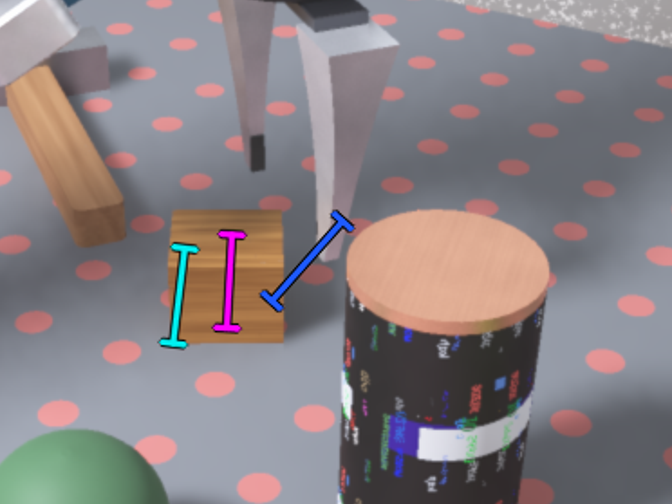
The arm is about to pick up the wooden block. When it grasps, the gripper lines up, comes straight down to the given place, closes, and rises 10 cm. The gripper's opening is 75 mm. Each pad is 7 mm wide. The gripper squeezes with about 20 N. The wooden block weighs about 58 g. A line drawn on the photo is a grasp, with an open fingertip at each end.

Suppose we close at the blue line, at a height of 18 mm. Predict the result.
A finger hits the wooden block on the way in.
